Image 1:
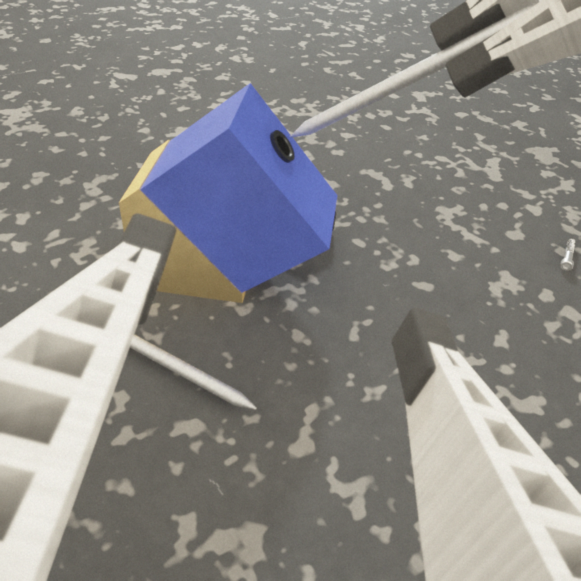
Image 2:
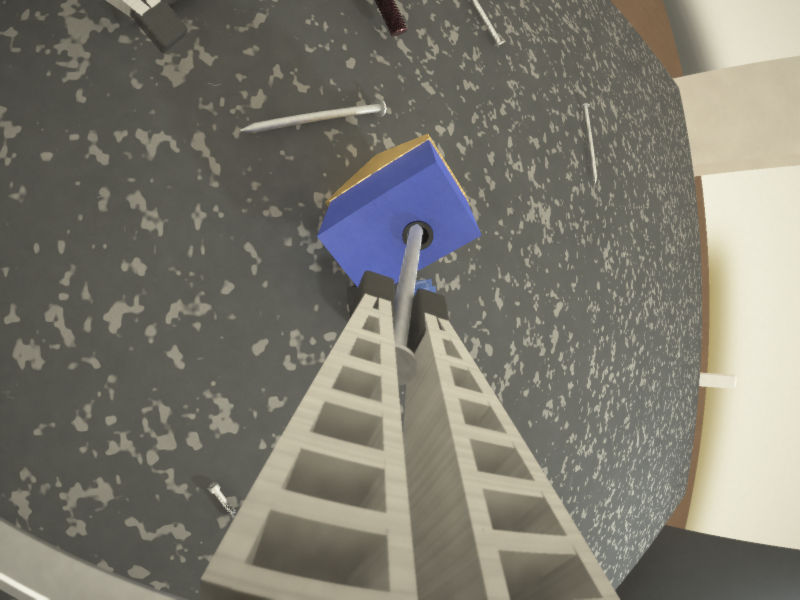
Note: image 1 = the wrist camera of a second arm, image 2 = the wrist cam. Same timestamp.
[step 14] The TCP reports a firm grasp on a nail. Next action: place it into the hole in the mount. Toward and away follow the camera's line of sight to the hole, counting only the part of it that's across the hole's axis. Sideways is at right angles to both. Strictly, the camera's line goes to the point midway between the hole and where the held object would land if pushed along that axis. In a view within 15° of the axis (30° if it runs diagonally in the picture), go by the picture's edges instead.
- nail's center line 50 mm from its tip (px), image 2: x=403, y=300
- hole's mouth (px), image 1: x=284, y=145
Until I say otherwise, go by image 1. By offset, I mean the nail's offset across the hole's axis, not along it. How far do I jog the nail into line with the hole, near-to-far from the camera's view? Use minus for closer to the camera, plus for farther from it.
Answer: +7.0 mm
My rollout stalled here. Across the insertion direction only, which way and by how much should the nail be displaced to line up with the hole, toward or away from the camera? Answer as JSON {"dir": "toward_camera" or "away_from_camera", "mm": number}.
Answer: {"dir": "away_from_camera", "mm": 7.0}
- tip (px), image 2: x=417, y=224
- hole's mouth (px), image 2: x=417, y=236
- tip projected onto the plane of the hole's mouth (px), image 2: x=416, y=217
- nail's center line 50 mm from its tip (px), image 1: x=449, y=56
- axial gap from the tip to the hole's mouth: 6.2 mm
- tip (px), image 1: x=290, y=136
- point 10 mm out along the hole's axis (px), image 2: x=419, y=249
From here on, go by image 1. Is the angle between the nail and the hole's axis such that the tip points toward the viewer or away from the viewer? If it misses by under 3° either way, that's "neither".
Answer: away
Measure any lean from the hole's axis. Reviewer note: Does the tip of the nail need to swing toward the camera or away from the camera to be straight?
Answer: The tip needs to swing 4° toward the camera.
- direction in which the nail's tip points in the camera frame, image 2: [0.10, -0.49, 0.86]
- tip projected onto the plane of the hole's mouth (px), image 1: x=274, y=146
